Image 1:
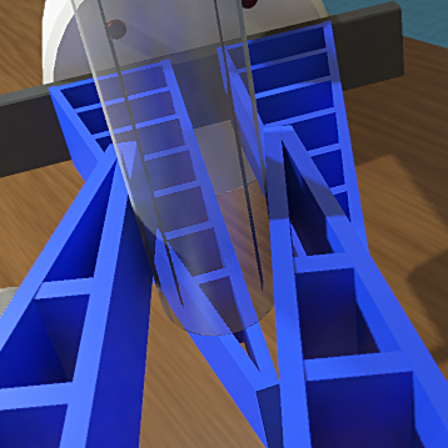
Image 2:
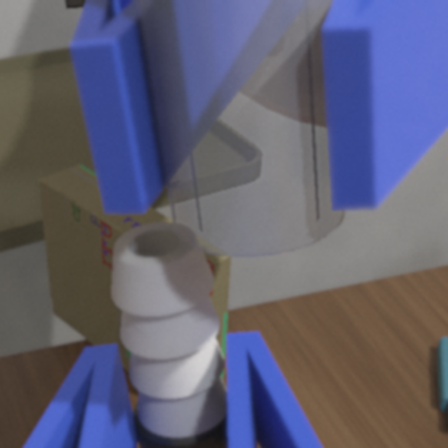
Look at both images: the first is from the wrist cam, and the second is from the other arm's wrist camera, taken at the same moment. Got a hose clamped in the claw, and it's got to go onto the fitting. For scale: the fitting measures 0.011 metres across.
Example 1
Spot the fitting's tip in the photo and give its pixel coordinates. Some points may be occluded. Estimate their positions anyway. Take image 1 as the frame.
[313, 312]
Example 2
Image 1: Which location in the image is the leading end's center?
[221, 286]
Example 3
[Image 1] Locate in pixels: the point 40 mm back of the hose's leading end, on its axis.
[163, 28]
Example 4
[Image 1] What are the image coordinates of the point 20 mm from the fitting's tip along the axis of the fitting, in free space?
[295, 194]
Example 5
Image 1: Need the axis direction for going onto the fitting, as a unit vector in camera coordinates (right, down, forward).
[0.14, 0.83, 0.54]
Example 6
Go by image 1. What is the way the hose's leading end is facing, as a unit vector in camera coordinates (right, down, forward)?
[0.11, 0.78, 0.61]
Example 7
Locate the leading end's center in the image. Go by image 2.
[259, 219]
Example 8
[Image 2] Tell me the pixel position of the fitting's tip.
[155, 243]
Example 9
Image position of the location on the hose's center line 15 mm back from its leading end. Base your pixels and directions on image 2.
[244, 58]
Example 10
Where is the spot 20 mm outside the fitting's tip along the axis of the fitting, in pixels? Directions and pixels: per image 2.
[120, 50]
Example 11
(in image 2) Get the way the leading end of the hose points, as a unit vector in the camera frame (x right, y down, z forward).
[0.10, 0.83, 0.55]
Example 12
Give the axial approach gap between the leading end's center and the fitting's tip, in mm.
4.4 mm
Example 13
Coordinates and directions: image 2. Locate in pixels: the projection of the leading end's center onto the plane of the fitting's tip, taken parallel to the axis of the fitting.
[262, 258]
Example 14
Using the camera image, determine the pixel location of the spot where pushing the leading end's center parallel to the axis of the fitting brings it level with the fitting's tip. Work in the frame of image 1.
[226, 310]
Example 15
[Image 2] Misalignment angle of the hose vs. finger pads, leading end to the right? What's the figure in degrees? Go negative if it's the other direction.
-1
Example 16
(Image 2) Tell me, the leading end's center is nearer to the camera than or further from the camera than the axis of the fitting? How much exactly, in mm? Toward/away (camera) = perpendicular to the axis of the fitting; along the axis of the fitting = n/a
nearer, 5.7 mm
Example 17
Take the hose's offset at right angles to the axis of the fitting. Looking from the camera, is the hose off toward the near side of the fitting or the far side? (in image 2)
Near side
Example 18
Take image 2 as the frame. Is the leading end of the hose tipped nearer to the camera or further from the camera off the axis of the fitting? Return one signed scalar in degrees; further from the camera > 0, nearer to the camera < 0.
-5
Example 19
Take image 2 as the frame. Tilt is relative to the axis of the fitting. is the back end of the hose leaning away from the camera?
yes
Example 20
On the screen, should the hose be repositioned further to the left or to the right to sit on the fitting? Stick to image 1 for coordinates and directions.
It should be repositioned further to the right.
